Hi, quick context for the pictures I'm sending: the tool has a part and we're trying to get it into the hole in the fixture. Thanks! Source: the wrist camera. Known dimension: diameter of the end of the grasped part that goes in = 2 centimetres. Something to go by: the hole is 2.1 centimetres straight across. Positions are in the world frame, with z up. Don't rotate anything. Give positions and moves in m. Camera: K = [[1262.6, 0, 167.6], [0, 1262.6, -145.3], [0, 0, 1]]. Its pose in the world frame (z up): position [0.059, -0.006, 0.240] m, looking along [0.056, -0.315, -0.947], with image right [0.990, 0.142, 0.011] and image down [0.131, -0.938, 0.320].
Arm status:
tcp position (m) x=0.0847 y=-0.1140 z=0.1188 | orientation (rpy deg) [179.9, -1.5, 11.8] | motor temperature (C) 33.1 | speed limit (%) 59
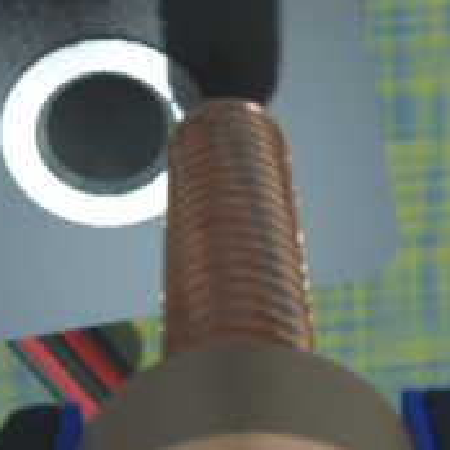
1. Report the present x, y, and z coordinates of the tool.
x=0.0847 y=-0.1140 z=0.1188

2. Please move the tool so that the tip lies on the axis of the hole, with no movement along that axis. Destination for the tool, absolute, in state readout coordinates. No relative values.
x=0.0655 y=-0.1199 z=0.1188

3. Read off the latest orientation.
[179.9, -1.5, 11.8]
